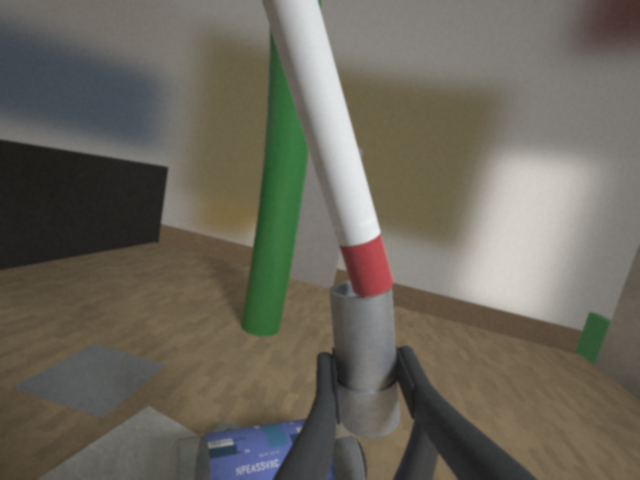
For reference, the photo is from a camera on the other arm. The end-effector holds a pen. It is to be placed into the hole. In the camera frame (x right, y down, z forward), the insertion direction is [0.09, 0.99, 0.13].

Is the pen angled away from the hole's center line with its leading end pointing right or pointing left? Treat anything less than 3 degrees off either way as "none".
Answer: right
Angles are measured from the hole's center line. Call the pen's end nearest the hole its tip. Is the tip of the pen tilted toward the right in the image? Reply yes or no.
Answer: yes
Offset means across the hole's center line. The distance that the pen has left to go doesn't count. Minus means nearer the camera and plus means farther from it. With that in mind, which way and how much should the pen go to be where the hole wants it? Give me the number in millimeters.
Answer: +5 mm
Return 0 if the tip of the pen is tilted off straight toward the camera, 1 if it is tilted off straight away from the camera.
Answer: 1
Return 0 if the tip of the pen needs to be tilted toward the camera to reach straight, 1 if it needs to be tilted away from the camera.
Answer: 0
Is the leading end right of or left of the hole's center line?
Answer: right
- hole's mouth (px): (360,287)
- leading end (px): (373,288)
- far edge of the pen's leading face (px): (372,281)
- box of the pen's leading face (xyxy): [357, 280, 390, 297]
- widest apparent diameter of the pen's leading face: 34 px
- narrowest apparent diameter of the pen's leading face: 16 px
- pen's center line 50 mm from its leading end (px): (316,90)
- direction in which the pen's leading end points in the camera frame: [0.30, 0.91, 0.27]
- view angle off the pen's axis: 62 degrees
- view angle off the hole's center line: 73 degrees
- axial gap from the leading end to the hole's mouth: 1 mm
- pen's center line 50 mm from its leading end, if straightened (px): (360,89)
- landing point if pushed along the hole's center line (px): (374,293)
